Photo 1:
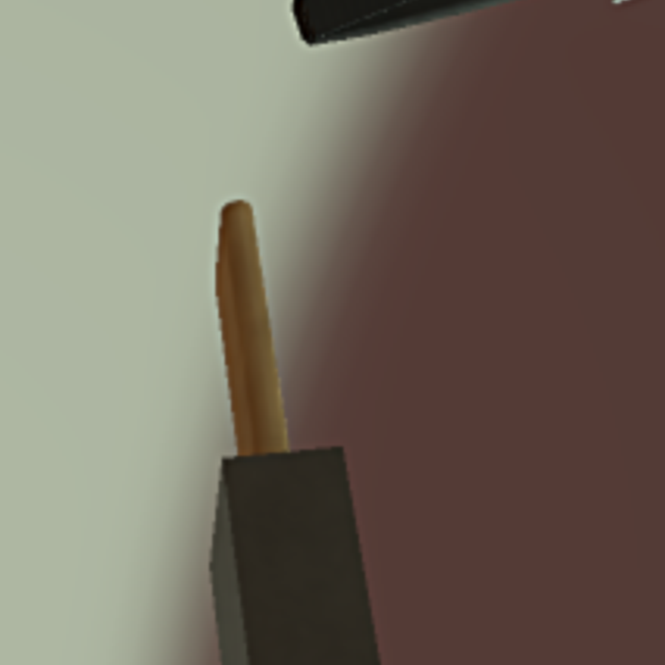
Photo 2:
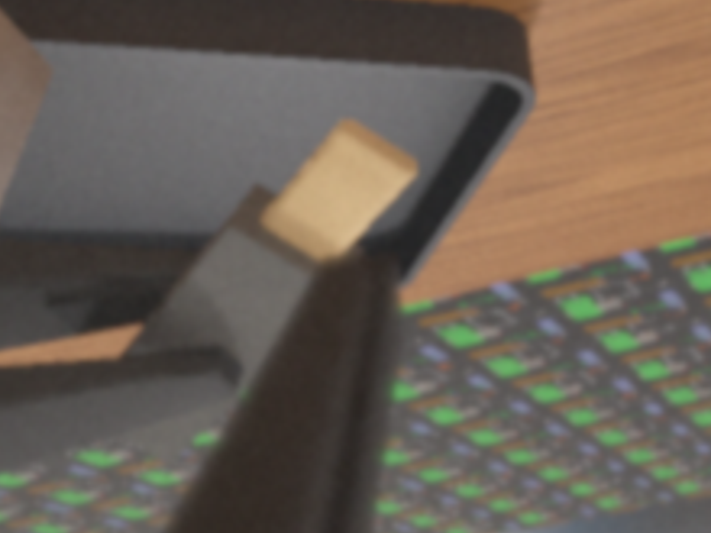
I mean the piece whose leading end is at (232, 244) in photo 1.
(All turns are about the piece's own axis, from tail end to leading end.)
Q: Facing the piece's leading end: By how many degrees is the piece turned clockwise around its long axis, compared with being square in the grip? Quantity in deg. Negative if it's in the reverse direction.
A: 13

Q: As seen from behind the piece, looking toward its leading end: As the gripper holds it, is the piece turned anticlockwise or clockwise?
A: anticlockwise

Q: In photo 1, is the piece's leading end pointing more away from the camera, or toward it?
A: away
